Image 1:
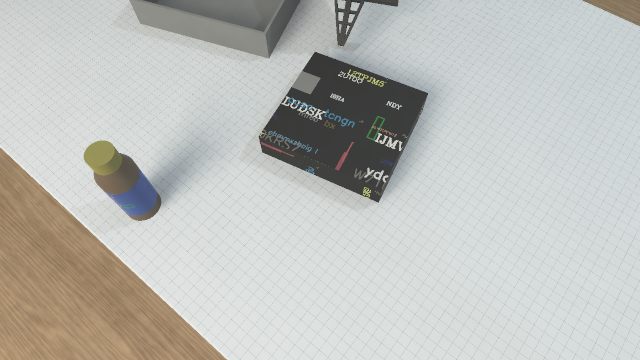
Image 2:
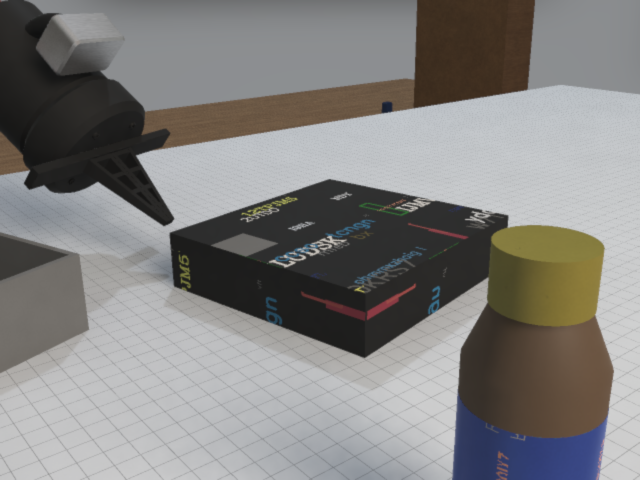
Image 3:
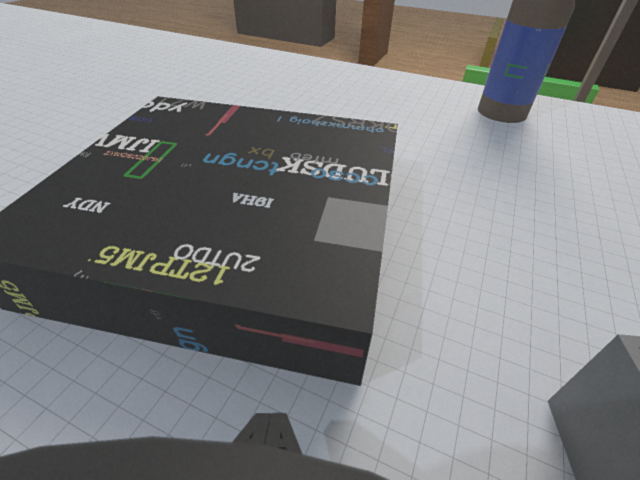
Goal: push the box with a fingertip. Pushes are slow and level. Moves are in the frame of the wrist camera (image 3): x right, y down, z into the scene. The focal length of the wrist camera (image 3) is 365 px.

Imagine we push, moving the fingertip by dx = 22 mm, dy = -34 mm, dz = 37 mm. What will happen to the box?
It slides, and turns counterclockwise by about 10° (seen from above).

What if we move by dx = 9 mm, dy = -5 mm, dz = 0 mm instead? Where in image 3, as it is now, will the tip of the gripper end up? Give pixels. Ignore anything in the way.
[306, 401]
